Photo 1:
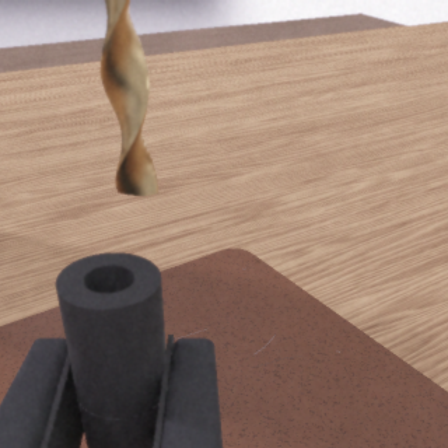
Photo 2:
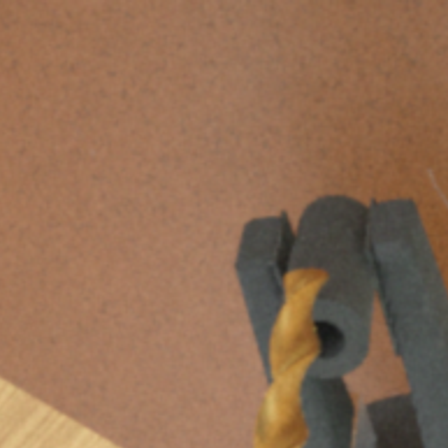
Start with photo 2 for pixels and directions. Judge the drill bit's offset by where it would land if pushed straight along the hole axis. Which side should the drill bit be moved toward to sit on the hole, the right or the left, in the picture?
right

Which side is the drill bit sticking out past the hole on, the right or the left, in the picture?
left

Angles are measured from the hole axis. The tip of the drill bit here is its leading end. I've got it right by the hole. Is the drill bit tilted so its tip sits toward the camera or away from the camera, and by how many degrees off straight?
Tip toward the camera, 4°

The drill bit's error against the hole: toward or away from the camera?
Toward
